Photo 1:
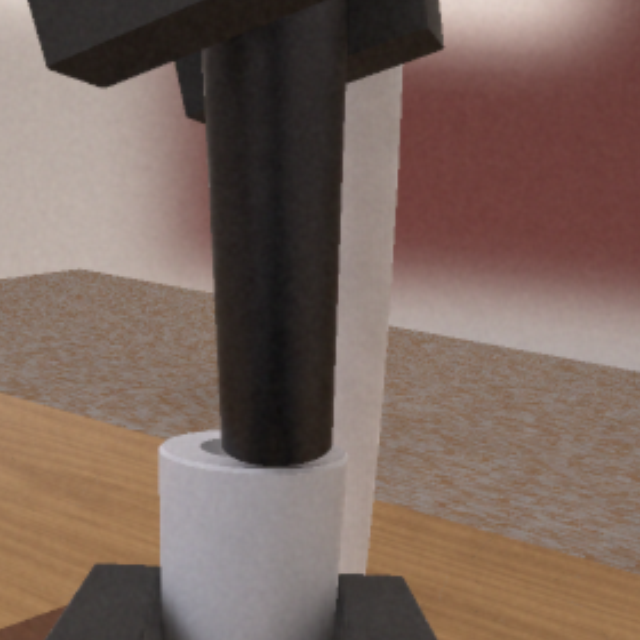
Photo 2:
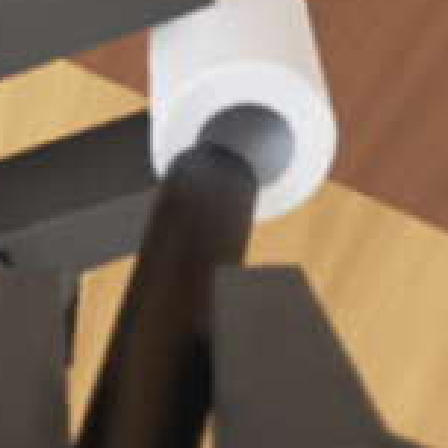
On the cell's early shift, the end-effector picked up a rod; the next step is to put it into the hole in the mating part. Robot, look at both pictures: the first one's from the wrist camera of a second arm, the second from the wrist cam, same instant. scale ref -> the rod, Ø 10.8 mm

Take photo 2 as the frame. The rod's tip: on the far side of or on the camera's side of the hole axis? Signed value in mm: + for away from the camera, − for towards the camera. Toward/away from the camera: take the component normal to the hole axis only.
+3.1
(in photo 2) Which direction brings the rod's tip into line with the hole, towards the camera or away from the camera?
Towards
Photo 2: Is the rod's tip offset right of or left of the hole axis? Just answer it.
Left
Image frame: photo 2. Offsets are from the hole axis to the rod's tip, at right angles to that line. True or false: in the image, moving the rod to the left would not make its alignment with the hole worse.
False
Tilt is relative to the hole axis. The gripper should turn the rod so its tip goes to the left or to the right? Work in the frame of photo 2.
So the tip goes to the left.
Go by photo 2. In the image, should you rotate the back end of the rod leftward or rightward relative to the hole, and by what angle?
Rightward, 12°
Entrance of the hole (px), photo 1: (254, 447)
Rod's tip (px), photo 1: (276, 442)
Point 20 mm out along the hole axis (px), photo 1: (262, 223)
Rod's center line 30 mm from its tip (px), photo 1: (274, 52)
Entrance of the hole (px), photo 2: (244, 149)
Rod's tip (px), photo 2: (210, 187)
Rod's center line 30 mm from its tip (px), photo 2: (158, 375)
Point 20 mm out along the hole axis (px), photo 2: (260, 263)
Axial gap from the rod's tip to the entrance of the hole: 1.5 mm
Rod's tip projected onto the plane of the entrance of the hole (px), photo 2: (210, 179)
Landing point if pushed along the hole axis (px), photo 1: (276, 458)
